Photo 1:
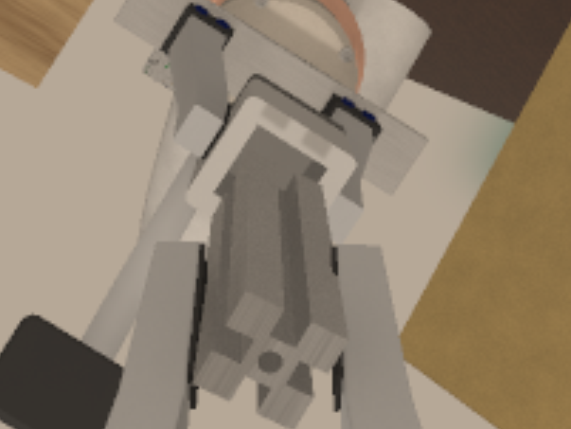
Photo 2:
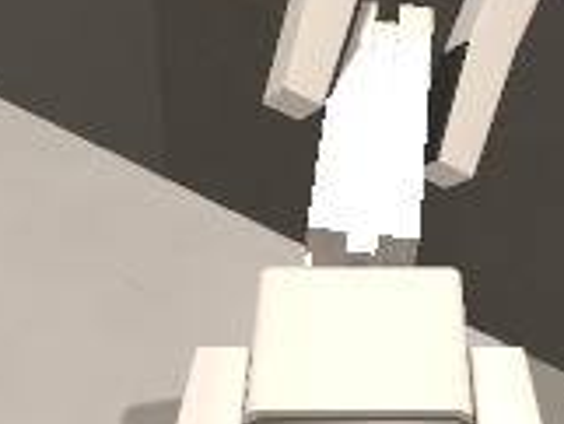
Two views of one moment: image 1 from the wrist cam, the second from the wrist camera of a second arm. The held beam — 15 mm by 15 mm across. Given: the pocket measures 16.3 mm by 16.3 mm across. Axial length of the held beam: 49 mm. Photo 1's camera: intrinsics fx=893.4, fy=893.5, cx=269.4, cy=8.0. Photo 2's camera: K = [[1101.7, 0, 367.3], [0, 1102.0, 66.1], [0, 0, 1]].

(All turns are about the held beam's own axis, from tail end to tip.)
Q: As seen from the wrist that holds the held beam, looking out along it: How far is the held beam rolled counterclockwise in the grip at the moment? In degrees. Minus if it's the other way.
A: -27
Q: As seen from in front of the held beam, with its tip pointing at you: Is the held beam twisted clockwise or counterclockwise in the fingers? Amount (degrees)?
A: 27 deg counterclockwise
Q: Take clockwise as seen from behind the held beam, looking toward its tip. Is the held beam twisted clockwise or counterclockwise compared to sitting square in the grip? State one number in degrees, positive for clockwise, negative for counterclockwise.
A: 27
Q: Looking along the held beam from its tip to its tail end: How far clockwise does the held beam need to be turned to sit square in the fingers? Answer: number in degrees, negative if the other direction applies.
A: 27
